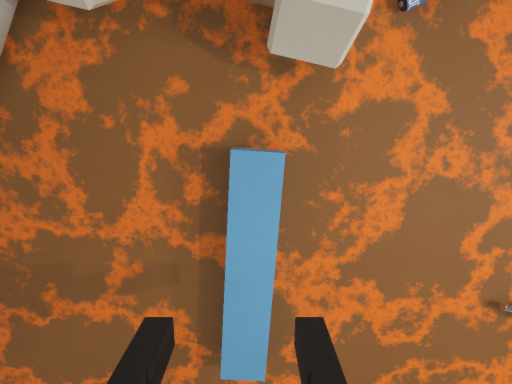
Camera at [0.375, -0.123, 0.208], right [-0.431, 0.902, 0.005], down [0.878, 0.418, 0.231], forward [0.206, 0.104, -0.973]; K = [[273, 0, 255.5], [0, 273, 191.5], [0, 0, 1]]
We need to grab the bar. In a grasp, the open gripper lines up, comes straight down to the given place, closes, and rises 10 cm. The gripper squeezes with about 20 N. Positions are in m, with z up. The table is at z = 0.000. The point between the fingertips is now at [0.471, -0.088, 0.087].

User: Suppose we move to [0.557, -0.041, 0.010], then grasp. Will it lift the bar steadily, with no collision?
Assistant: Yes
